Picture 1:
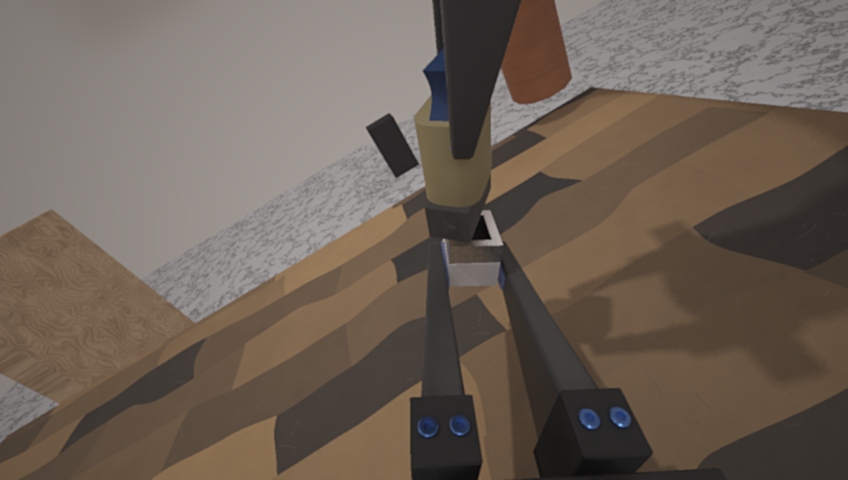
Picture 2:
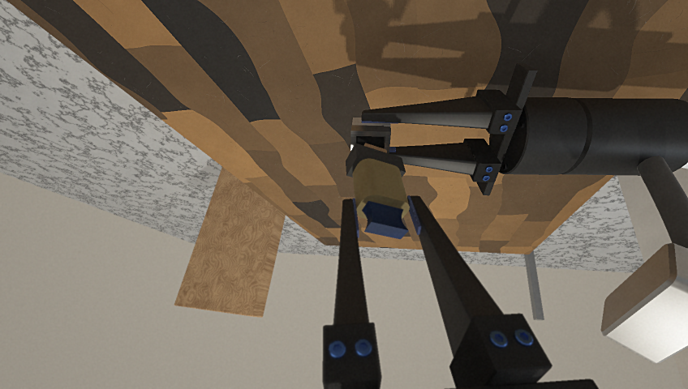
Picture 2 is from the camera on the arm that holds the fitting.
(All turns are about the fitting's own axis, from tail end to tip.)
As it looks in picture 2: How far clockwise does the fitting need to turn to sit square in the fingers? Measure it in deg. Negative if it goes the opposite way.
-23
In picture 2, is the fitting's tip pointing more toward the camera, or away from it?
Away
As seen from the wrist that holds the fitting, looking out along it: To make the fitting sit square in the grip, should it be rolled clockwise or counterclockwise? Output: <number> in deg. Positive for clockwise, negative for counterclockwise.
-23
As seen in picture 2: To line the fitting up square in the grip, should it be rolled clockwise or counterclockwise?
Counterclockwise
